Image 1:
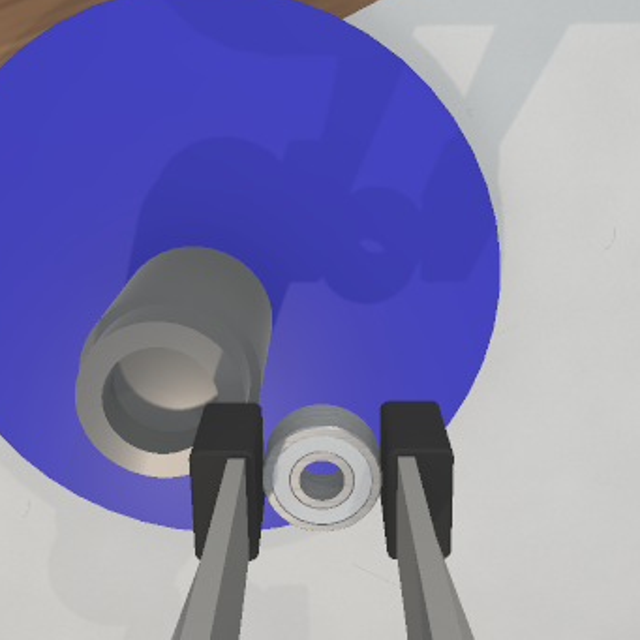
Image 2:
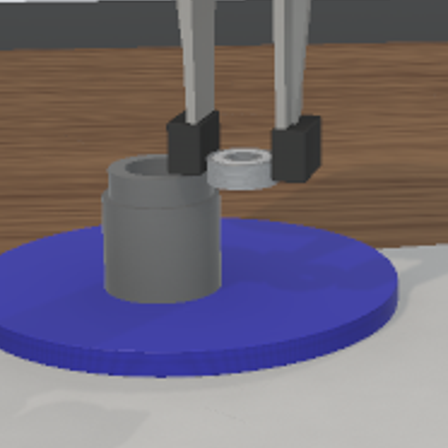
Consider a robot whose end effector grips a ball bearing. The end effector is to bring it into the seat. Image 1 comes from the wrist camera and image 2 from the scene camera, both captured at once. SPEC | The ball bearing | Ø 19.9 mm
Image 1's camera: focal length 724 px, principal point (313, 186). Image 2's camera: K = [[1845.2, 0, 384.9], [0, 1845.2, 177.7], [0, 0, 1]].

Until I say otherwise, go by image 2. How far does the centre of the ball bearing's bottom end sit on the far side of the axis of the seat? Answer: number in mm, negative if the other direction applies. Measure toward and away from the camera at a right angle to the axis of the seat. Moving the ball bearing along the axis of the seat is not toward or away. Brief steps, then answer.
Image 2: leading end at (243, 180), seat at (160, 166)
Image 1: leading end at (322, 456), seat at (160, 401)
Let g be the gap along the axis, d the offset away from image 2's camera, and s the offset to the right in image 2
s ≈ 23.1 mm
In image 2 it looks -4.5 mm out along the axis: 0.97 g + 0.25 d - 0.01 s = -4.5
In image 1 it looks -1.8 mm out along the axis: 0.53 g - 0.62 d - 0.59 s = -1.8
Solving: g = 0.4 mm, d = -18.7 mm
Answer: -18.7
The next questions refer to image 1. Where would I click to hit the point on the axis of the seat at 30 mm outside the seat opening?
(109, 517)
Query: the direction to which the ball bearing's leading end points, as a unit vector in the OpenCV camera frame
[0.02, -0.22, 0.98]
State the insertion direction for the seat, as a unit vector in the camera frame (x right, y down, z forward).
[0.02, -0.22, 0.98]
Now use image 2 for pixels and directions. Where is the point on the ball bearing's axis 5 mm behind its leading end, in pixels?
(242, 163)
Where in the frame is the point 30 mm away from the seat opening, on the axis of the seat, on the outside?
(156, 63)
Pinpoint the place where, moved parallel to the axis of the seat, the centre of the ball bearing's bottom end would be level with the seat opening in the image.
(243, 182)
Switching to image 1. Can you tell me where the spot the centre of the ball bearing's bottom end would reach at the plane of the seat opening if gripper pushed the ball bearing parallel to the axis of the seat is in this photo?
(322, 454)
